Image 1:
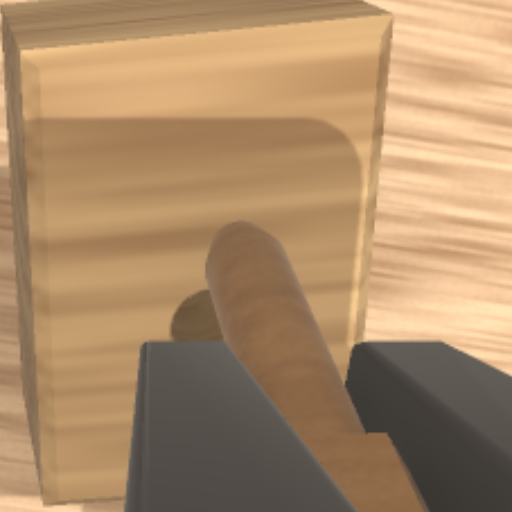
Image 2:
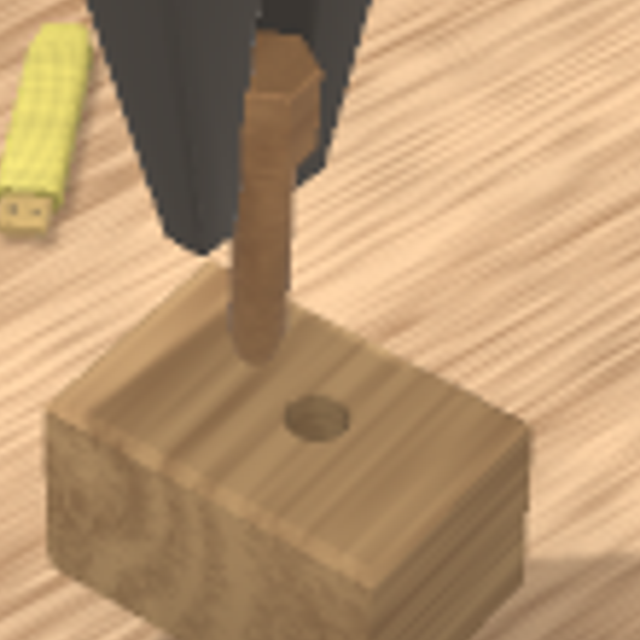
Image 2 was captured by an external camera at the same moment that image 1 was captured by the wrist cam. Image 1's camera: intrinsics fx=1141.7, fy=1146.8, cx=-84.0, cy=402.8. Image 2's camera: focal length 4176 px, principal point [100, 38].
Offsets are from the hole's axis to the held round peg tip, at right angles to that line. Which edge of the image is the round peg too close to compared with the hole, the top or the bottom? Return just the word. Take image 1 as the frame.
top

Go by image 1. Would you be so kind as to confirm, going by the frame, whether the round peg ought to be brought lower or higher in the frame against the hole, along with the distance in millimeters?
Lower, 11.5 mm

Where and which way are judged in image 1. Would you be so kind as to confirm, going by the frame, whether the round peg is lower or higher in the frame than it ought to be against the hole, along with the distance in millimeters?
Higher, 11.5 mm

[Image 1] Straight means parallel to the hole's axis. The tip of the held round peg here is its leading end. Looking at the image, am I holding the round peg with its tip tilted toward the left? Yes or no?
No

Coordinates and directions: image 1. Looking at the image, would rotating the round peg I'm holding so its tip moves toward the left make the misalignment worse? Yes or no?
No

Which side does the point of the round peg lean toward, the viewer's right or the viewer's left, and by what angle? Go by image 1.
The viewer's right, 4°

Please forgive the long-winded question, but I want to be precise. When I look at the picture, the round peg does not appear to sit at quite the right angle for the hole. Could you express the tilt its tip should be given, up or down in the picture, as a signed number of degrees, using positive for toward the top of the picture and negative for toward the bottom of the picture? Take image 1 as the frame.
-6°

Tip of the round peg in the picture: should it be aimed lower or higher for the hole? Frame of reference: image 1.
lower
